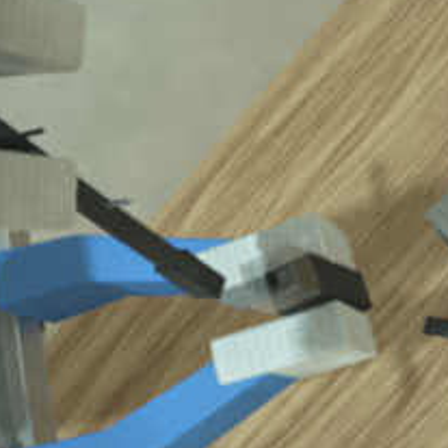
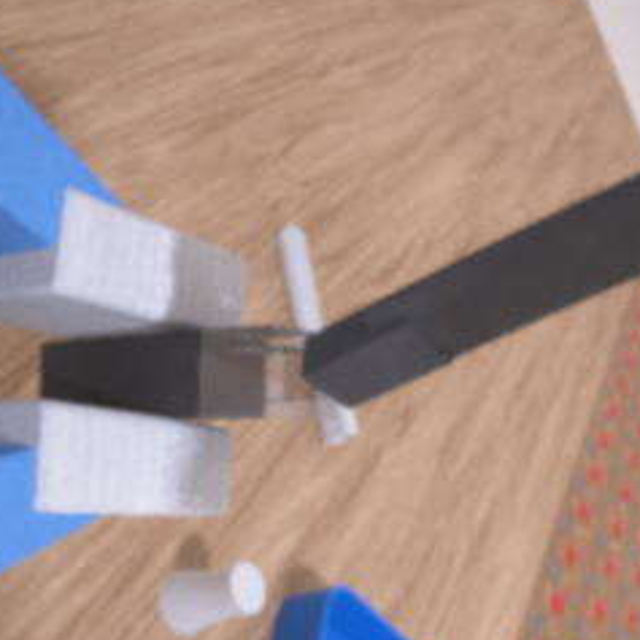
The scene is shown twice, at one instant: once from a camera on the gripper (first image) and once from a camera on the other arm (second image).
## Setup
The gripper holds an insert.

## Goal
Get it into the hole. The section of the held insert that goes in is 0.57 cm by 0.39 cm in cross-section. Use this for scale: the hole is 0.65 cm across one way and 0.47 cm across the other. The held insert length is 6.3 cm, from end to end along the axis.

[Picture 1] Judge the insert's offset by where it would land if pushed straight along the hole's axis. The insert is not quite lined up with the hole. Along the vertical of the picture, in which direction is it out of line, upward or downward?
Downward

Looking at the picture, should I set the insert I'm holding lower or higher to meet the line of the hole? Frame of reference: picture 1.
higher

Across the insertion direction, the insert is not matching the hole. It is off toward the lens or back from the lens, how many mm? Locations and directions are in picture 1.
Back from the lens, 5.3 mm.

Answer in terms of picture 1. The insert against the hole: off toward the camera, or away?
away

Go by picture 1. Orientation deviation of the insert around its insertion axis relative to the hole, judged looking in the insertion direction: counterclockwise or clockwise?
clockwise

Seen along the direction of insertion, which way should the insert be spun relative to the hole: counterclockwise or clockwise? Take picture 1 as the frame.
It should be spun counterclockwise.

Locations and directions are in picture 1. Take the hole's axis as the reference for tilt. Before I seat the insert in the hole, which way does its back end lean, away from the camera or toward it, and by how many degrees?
Away from the camera, by 14 degrees.

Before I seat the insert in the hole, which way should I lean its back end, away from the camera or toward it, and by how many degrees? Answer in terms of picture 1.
Toward the camera, by 14 degrees.

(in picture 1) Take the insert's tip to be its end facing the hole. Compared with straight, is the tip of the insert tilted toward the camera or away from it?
The tip is tilted 14° toward the camera.

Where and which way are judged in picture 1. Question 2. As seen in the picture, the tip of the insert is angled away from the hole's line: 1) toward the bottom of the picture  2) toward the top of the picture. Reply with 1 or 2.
1

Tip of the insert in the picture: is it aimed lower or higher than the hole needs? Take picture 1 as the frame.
lower

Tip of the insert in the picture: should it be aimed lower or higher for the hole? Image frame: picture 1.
higher
